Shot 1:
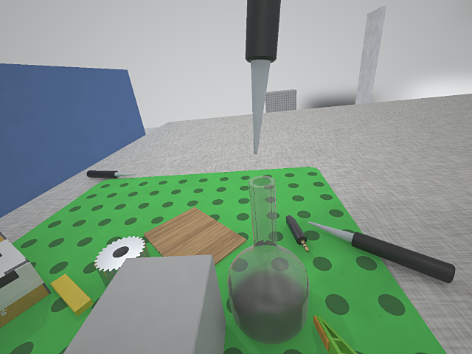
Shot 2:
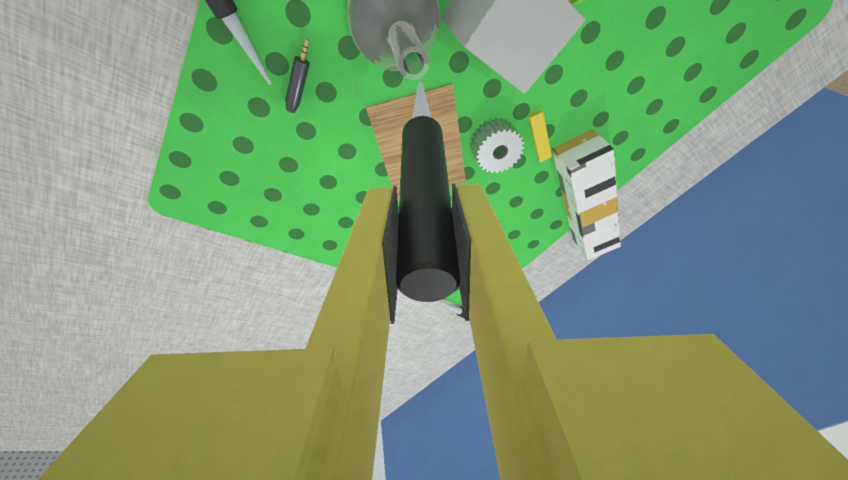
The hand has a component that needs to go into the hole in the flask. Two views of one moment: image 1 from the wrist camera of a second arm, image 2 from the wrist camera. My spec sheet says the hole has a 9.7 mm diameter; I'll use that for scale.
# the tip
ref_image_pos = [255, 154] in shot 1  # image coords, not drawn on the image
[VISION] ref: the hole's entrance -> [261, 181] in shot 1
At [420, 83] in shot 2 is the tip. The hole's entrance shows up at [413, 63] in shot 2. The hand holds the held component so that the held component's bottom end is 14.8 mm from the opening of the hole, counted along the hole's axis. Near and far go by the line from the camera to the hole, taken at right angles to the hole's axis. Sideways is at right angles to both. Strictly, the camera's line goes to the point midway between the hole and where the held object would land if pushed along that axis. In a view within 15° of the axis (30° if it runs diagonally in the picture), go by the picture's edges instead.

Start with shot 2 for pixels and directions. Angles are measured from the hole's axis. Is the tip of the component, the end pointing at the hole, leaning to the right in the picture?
Yes
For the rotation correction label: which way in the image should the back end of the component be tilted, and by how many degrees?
Right, 8°
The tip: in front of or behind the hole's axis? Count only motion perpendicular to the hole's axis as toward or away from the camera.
behind
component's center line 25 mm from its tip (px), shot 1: [258, 103]
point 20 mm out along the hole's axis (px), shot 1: [259, 145]
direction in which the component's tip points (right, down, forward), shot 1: [-0.02, 0.94, 0.34]
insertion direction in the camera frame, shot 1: [0.10, 0.90, 0.42]
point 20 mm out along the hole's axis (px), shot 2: [421, 80]
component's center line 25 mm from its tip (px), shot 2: [421, 110]
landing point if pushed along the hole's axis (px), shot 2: [415, 71]
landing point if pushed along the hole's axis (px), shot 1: [257, 179]
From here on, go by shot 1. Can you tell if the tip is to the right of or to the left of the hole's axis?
left
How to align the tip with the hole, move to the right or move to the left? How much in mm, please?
2.5 mm right
